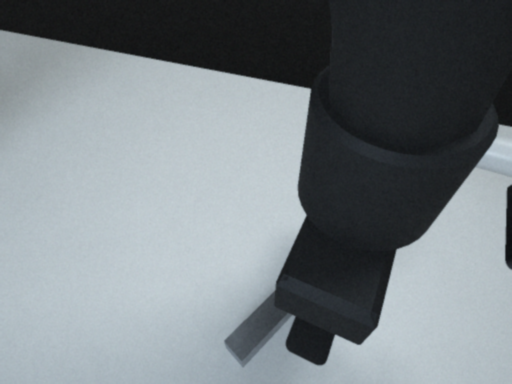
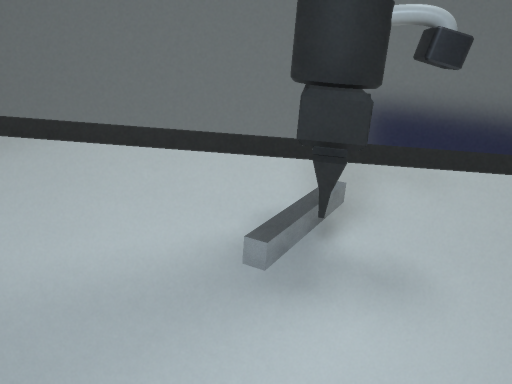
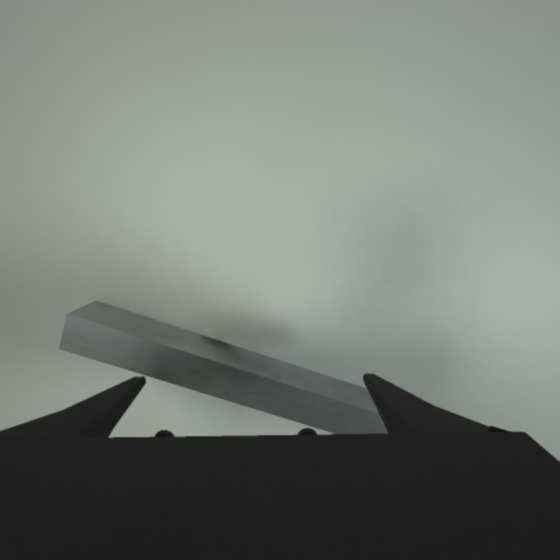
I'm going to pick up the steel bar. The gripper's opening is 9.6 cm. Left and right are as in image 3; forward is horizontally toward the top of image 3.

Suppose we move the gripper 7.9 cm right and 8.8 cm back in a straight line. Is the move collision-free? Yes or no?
Yes
